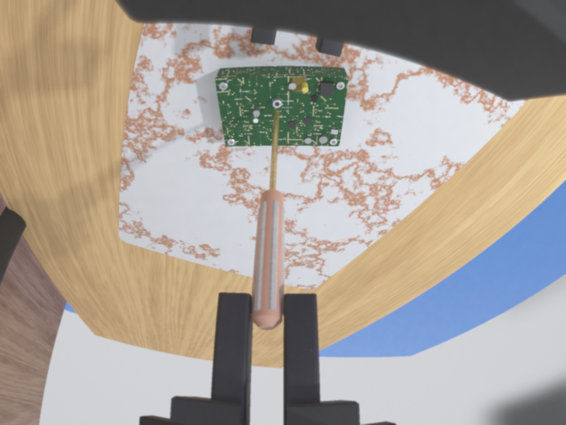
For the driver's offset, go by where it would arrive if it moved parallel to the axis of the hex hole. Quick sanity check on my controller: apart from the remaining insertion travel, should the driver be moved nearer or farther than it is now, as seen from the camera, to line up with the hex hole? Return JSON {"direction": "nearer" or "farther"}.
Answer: {"direction": "nearer"}

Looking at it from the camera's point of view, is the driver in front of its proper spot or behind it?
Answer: behind

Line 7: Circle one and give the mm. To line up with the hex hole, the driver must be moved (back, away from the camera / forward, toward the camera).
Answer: Forward, toward the camera, 2 mm
